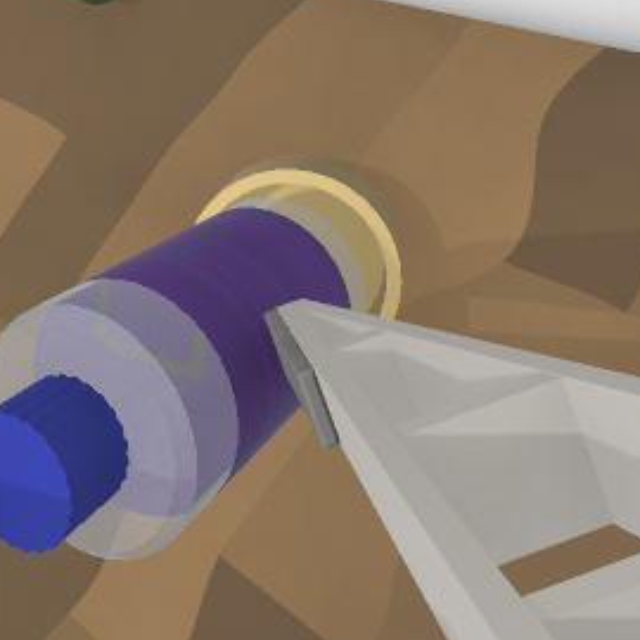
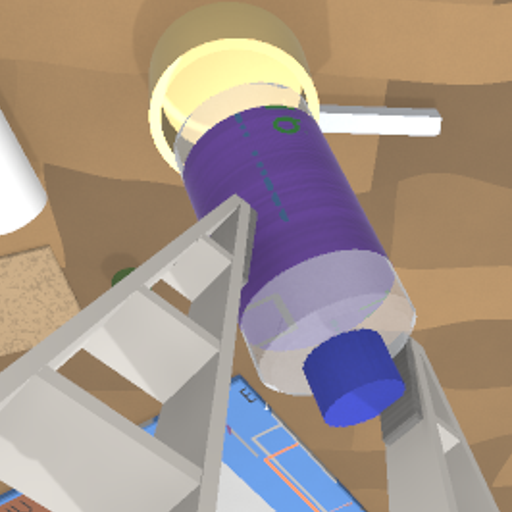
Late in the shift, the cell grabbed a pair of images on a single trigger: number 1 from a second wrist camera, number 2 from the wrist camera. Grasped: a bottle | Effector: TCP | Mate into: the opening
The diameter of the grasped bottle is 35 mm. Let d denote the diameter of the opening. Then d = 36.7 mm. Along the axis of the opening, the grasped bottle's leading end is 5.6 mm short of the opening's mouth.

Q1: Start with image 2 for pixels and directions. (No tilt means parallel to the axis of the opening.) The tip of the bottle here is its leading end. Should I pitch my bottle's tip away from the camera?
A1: Yes.
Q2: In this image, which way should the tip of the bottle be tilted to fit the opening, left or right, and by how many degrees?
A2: Right, 11.5 degrees
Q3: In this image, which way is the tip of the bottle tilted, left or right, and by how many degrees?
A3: Left, 11.5 degrees
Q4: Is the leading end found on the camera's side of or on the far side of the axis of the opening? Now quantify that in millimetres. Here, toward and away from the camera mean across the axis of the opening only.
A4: Far side, 1 mm
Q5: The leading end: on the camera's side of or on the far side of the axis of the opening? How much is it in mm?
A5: Far side, 1 mm
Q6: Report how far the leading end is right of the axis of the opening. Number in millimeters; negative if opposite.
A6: 1
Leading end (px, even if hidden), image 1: (281, 285)
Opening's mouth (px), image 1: (289, 276)
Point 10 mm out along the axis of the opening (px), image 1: (286, 289)
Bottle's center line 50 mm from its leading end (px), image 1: (138, 390)
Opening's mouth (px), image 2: (235, 118)
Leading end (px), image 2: (241, 132)
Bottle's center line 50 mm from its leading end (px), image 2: (314, 293)
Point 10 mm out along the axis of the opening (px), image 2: (238, 139)
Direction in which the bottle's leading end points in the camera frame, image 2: [-0.36, -0.77, 0.52]
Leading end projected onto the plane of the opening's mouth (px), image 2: (239, 121)
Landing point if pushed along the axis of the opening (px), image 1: (283, 278)
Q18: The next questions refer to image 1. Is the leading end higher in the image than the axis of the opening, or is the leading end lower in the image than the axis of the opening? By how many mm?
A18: 0 mm
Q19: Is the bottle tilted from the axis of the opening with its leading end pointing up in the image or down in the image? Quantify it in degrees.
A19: Up, 4.8°
